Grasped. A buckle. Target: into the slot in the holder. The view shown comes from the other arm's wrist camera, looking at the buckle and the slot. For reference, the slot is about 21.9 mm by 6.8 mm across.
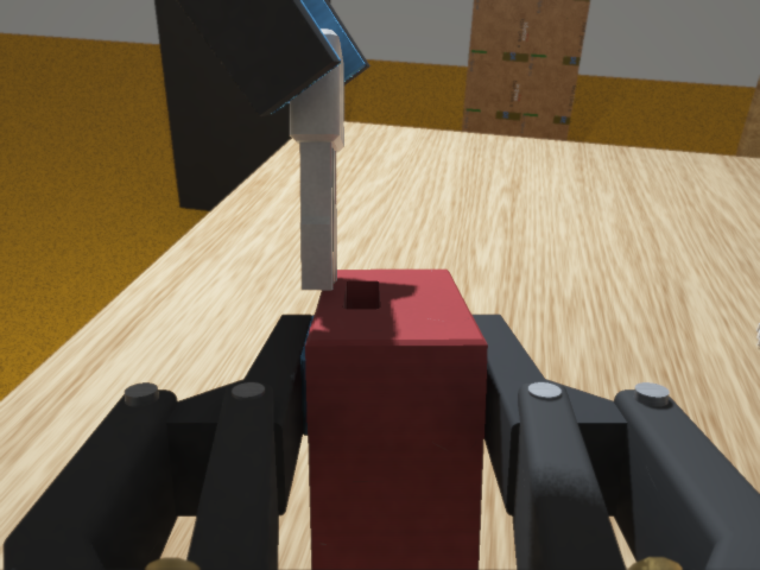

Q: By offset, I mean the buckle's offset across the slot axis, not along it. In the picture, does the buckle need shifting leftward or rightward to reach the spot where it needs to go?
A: It needs shifting rightward.
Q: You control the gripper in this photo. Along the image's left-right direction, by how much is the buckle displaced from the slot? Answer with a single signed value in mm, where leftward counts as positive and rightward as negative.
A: +8 mm
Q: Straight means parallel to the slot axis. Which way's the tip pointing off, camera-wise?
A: Toward the camera.
